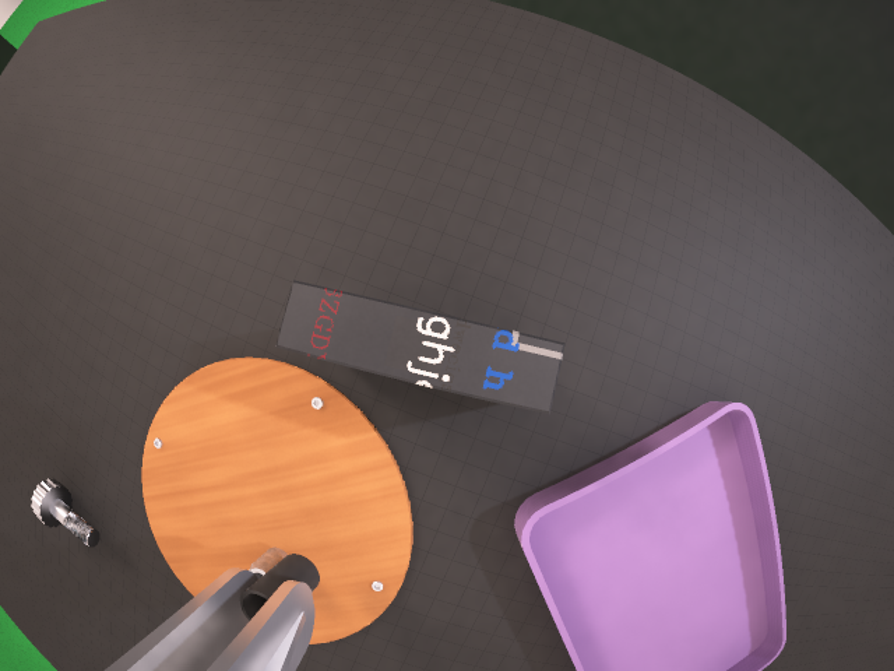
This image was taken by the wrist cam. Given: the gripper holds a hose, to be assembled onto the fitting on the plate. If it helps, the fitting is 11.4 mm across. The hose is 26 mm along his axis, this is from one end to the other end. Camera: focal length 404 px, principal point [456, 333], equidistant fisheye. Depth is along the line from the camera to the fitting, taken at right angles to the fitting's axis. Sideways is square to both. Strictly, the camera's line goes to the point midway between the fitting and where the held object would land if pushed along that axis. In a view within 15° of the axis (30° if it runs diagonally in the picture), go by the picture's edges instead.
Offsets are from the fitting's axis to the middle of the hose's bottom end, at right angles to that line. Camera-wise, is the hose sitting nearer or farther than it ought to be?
nearer
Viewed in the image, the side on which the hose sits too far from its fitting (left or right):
Right
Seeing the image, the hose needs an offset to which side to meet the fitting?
The left
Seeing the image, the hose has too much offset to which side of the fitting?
The right
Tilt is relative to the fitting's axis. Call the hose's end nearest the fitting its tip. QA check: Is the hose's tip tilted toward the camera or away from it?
The tip is tilted 6.5° toward the camera.
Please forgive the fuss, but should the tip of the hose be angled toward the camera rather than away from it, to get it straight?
No
